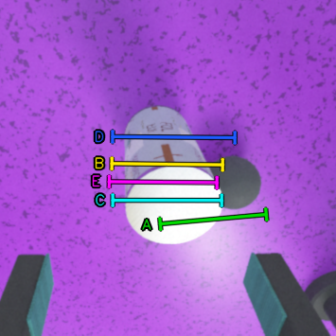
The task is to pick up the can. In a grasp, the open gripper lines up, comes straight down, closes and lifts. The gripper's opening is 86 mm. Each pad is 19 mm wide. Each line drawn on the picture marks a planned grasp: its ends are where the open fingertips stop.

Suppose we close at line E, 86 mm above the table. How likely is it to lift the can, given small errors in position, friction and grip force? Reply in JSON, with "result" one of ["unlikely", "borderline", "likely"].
{"result": "likely"}
